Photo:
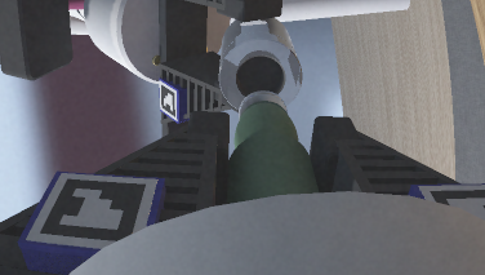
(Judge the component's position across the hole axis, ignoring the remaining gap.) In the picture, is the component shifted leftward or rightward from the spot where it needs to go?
It's shifted leftward.
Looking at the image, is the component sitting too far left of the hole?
Yes
